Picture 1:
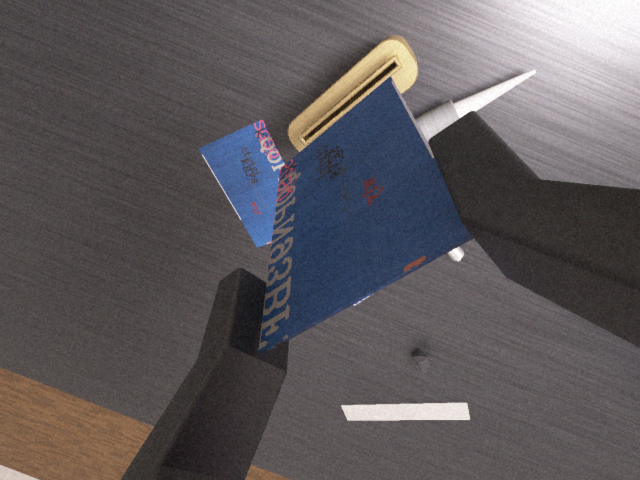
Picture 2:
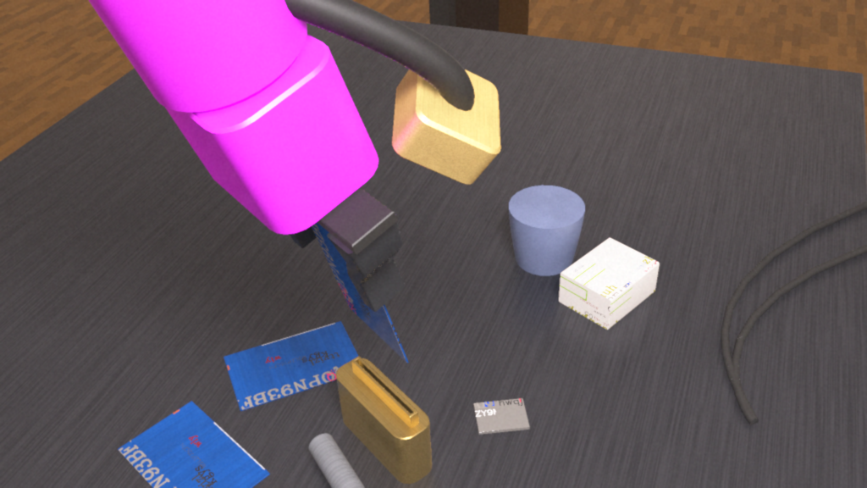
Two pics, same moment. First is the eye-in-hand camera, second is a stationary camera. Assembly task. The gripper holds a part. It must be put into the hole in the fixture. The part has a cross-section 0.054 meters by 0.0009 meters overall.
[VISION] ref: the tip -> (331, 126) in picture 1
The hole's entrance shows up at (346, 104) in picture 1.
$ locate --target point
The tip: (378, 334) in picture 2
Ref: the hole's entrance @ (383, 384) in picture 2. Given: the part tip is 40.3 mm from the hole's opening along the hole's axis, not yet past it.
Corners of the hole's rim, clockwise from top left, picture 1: (302, 138), (393, 62), (396, 66), (305, 141)
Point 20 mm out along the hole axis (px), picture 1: (339, 114)
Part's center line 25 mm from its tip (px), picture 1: (335, 157)
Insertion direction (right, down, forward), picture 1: [0.19, -0.53, 0.83]
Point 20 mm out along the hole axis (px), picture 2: (380, 360)
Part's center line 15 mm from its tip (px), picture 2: (371, 319)
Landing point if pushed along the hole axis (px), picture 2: (383, 384)
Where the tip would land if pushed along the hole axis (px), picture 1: (346, 104)
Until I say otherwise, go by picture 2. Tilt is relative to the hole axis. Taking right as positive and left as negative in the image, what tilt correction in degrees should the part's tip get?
-11°
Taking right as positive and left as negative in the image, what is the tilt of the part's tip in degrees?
11°
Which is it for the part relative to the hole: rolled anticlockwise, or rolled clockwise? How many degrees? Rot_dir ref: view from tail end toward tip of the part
0°
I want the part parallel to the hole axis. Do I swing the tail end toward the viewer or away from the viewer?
Away
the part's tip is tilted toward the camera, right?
no
